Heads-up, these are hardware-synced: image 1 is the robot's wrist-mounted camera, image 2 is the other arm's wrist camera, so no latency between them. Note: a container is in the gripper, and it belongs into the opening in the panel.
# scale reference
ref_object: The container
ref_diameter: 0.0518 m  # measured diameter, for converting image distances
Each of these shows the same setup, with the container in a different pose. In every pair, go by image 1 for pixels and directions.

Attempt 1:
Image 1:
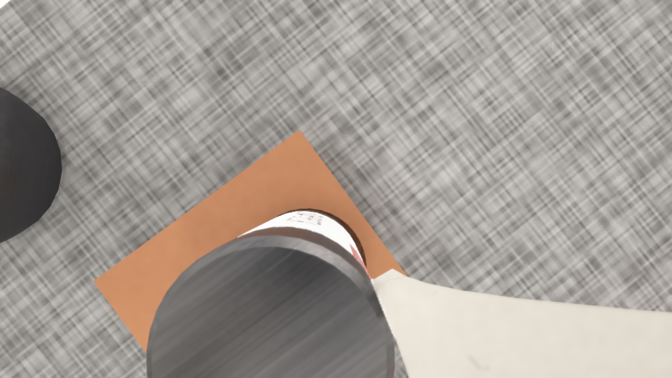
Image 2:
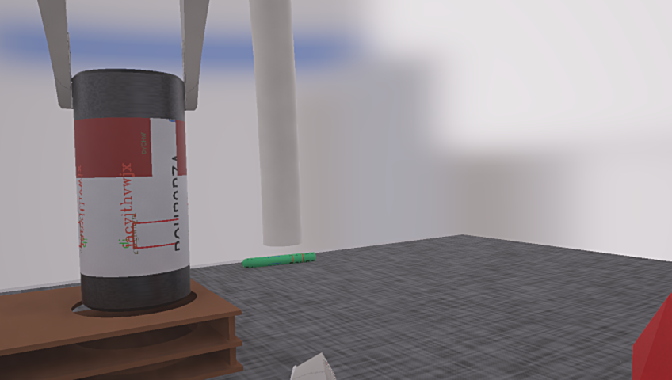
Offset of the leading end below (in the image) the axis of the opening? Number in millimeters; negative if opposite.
-2.9
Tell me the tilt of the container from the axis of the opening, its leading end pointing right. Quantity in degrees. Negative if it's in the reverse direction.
0
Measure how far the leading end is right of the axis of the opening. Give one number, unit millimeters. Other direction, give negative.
-0.7
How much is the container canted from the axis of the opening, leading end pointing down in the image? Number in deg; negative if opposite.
0
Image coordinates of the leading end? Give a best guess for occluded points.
(305,262)
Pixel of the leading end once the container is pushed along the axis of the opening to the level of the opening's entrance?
(305,262)
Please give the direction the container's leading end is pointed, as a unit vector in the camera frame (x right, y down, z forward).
[-0.01, 0.00, 1.00]

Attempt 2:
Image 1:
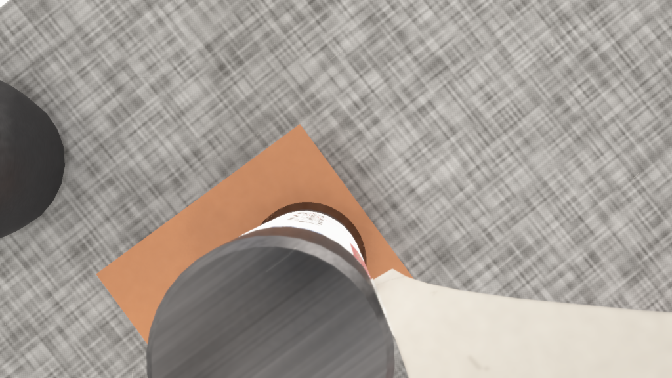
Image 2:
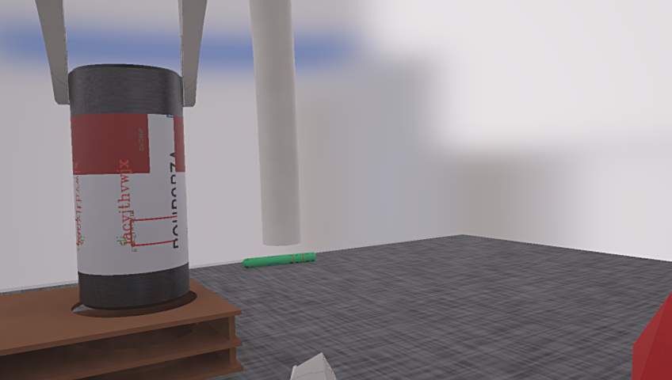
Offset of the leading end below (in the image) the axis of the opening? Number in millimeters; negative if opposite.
0.0
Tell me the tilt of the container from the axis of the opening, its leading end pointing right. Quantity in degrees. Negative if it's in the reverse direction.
0
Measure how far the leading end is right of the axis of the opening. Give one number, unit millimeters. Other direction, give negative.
0.0
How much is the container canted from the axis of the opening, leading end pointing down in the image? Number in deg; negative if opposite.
0
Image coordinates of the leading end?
(306,262)
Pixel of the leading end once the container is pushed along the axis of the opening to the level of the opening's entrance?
(307,261)
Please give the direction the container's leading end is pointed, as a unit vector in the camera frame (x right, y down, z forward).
[0.00, 0.00, 1.00]
